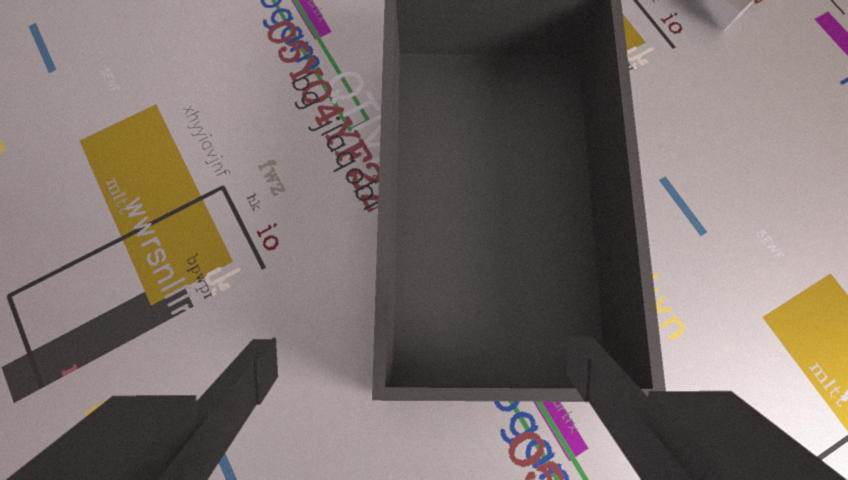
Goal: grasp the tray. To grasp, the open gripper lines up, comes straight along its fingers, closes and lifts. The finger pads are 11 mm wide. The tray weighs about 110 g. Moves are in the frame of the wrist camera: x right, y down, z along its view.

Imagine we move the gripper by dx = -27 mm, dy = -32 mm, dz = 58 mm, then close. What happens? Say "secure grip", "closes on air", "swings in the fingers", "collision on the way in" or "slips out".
secure grip

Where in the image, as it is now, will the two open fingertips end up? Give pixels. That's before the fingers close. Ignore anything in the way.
[250, 238] and [453, 236]

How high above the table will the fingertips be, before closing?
26 mm
